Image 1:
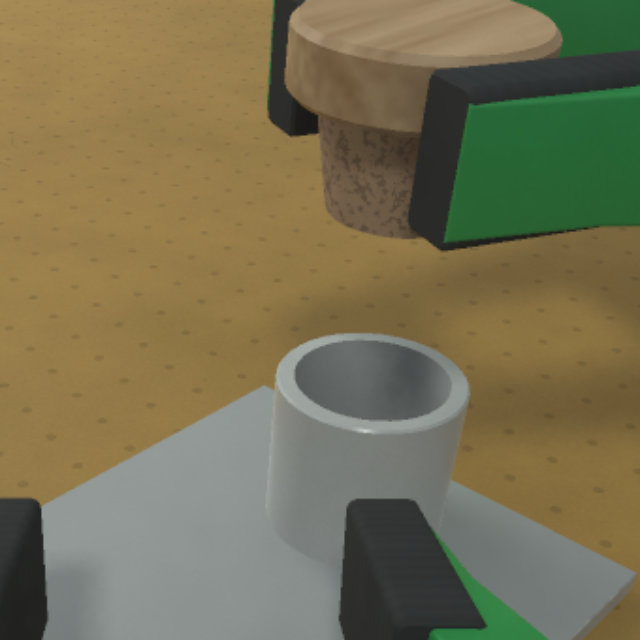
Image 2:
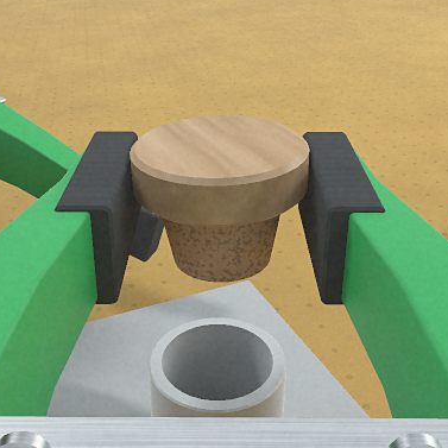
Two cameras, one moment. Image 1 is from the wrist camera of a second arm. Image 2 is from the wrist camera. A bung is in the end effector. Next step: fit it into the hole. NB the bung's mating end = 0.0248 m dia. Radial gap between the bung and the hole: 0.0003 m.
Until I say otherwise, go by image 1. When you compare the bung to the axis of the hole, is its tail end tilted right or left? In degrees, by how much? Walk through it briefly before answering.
Leading end at (394, 208)
20 mm back along its center line: (418, 61)
If it were straight, that would be at (416, 59)
The difference has a component of 2.3 px right
At about 7.68 px/mm, that's 2.3 / 7.68 = 0.3 mm
Its tail end leans asin(0.3 / 20) = 1° that way, so its leading end points left
Answer: 1 deg right

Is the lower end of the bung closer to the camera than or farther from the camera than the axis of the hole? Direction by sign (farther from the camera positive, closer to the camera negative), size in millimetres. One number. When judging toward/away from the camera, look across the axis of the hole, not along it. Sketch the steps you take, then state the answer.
Image 1: leading end at (394, 208), hole at (372, 378)
Image 2: leading end at (222, 254), hole at (217, 359)
Let g be the gap along the axis, d the offset away from image 1's camera, and s the offset to the right in image 1
s ≈ -0.4 mm
In image 1 it looks 24.4 mm out along the axis: 0.87 g + 0.5 d = 24.4
In image 2 it looks 1.0 mm across the axis (right is positive): 0.84 d - 0.54 s = 1.0
Solving: g = 27.5 mm, d = 0.9 mm
Answer: +0.9

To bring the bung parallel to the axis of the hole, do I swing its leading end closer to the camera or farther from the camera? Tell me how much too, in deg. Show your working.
If it were straight, the bung would be seen about 69° from end-on
It's seen about 68° from end-on
Its tail end leans 69 - 68 = 1° closer to the camera, so its leading end points farther from the camera
Answer: 1 deg closer
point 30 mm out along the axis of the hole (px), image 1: (399, 195)
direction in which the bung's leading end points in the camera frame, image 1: [-0.02, 0.74, 0.67]
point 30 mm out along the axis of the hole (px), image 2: (217, 245)
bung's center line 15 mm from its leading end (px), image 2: (220, 190)
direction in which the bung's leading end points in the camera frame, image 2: [0.03, 0.92, 0.39]
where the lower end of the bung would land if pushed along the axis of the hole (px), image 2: (221, 359)
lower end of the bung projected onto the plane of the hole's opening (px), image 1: (370, 375)
